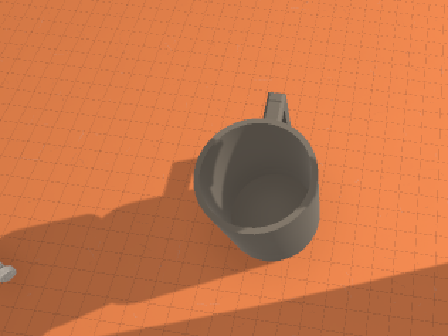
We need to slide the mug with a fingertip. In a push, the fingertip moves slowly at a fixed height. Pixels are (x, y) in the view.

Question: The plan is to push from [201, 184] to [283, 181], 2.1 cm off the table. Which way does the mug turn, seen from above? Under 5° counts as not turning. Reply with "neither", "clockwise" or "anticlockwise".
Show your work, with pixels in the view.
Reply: In the view, it goes mostly right.
The center of mass is at [269, 190]. Projected to the push's height, it's at [272, 198].
The push's line passes above the center of mass.
Pushing right, above the center of mass, turns it clockwise.
Answer: clockwise
